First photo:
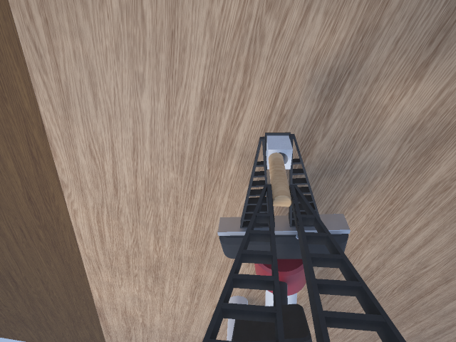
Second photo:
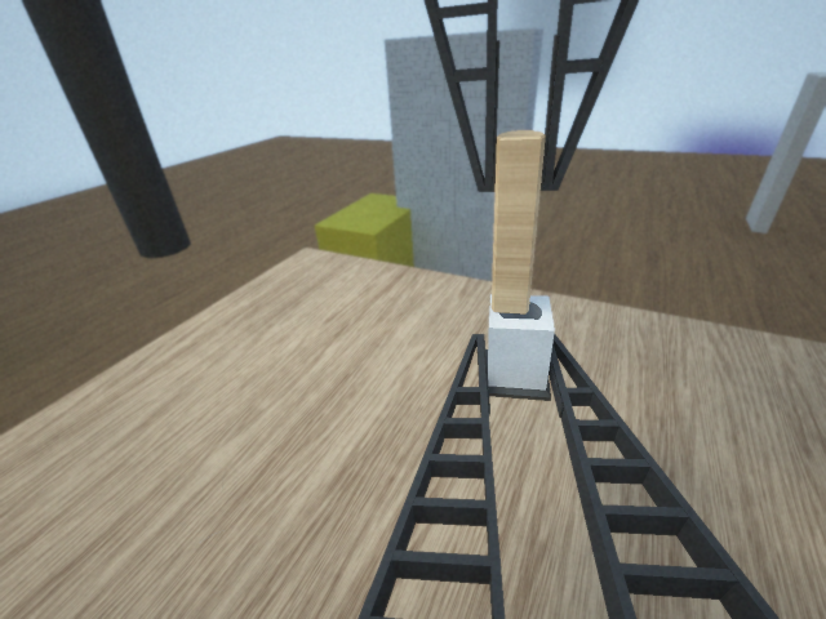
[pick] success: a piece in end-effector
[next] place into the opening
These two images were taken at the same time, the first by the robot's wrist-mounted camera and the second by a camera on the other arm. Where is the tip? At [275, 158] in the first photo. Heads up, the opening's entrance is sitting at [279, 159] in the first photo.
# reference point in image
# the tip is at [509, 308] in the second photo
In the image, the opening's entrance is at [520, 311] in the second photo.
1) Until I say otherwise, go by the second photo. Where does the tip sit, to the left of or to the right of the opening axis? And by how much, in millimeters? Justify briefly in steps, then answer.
Tip at [509, 308], opening at [520, 311]
Gap along the axis ≈ 0.1 mm
Pushed straight in, it lands at [509, 308]
Its miss has a component of 10.5 px to the left
Scale that way ≈ 3.63 px/mm
Offset = 10.5 / 3.63 = 2.9 mm
Answer: 2.9 mm left
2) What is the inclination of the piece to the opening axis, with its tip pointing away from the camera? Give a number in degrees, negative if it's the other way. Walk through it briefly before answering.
Tip at [509, 308]
30 mm back along its center line: [516, 206]
If it were straight, that would be at [516, 206]
The difference has a component of 0.0 px further from the camera
At about 1.44 px/mm, that's 0.0 / 1.44 = 0.0 mm
Its back end leans asin(0.0 / 30) = 0° that way
Answer: 0
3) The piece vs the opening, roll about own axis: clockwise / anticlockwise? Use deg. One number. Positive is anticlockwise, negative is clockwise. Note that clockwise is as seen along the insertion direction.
-3
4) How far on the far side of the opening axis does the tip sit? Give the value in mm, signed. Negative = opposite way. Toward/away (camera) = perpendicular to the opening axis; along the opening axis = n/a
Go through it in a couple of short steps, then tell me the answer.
The second photo: tip at [509, 308], opening at [520, 311]
The first photo: tip at [275, 158], opening at [279, 159]
Let g be the gap along the axis, d the offset away from the second photo's camera, and s the offset to the right in the second photo
s ≈ -2.9 mm
In the second photo it looks 0.6 mm out along the axis: 0.83 g + 0.56 d + 0.01 s = 0.6
In the first photo it looks -1.3 mm out along the axis: 0.54 g - 0.81 d + 0.22 s = -1.3
Solving: g = 0.1 mm, d = 0.9 mm
Answer: 0.9
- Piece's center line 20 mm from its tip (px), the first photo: [278, 174]
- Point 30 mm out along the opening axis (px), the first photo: [284, 185]
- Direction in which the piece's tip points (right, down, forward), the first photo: [0.10, -0.58, 0.81]
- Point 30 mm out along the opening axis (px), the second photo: [528, 208]
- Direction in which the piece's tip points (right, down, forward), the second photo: [0.08, 0.83, 0.55]
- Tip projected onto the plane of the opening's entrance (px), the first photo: [275, 158]
